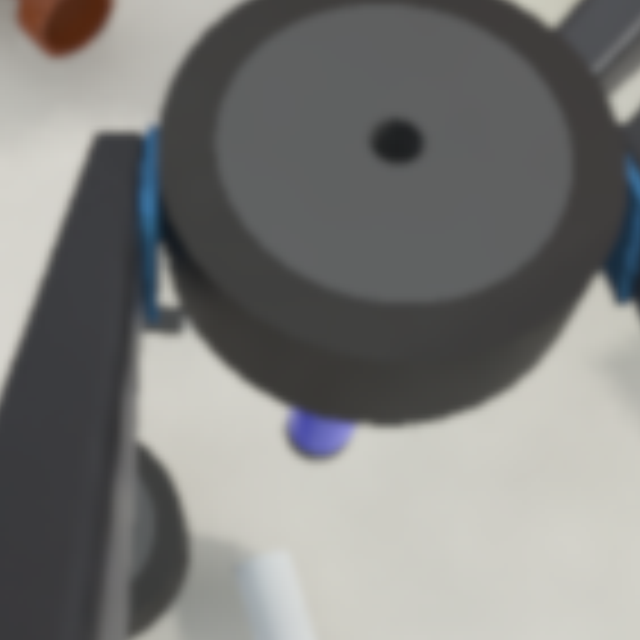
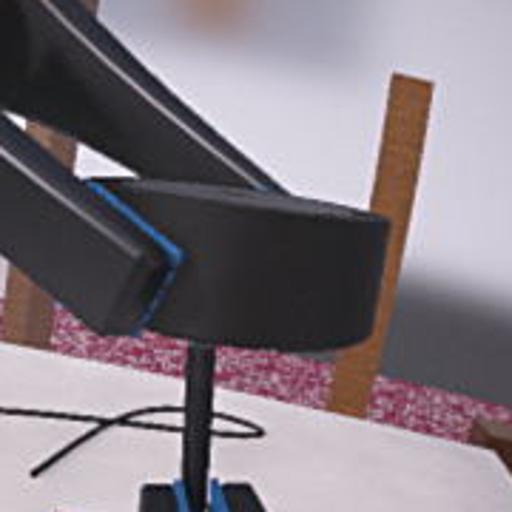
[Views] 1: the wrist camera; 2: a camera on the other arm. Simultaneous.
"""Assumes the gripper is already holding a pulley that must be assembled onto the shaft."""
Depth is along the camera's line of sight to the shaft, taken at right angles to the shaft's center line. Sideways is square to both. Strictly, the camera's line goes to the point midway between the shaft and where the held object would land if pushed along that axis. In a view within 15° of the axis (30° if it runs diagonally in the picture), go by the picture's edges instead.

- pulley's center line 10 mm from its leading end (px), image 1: (387, 183)
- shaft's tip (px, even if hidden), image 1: (368, 286)
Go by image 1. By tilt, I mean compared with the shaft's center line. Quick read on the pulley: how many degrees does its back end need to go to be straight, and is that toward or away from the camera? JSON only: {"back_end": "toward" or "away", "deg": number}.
{"back_end": "toward", "deg": 5}
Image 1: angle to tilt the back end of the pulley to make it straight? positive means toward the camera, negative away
+5°
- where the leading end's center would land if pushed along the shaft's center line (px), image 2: (221, 349)
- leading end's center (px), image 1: (376, 230)
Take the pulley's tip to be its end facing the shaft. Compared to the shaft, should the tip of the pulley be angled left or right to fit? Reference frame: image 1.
Left.
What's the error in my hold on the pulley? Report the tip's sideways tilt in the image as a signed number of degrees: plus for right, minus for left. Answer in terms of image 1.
2°
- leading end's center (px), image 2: (223, 308)
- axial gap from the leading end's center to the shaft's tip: 6.7 mm
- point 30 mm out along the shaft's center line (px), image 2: (206, 157)
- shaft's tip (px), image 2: (201, 345)
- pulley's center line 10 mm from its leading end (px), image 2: (231, 244)
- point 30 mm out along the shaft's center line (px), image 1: (407, 168)
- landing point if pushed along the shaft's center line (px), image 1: (368, 253)
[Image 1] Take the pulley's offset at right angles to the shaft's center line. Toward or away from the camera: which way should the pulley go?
Toward the camera
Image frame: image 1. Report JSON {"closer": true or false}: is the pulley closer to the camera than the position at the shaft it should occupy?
{"closer": false}
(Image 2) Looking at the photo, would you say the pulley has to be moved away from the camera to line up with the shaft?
Yes
